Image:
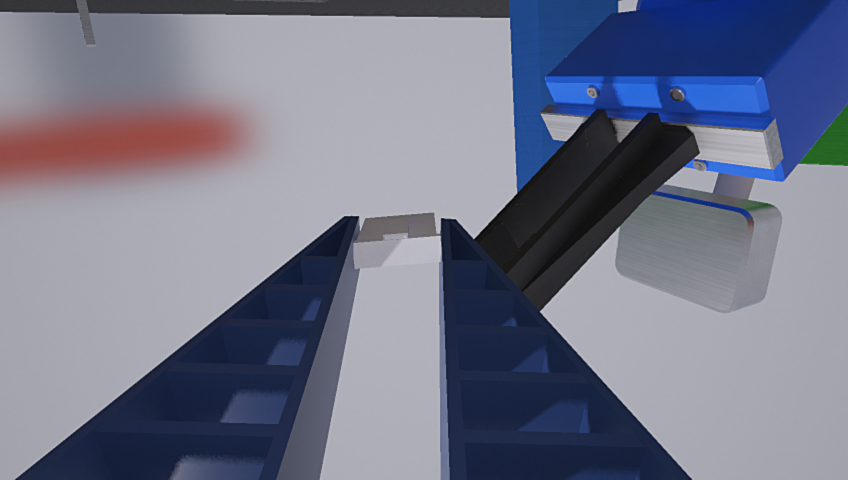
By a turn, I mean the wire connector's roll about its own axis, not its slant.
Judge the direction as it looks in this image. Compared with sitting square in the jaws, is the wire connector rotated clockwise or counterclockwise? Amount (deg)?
counterclockwise, 6°
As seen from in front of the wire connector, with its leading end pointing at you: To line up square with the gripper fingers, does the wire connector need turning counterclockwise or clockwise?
counterclockwise
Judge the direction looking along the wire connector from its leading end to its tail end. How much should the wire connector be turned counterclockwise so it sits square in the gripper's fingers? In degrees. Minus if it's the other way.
+6
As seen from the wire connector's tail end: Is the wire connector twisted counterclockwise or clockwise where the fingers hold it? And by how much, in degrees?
counterclockwise, 6°
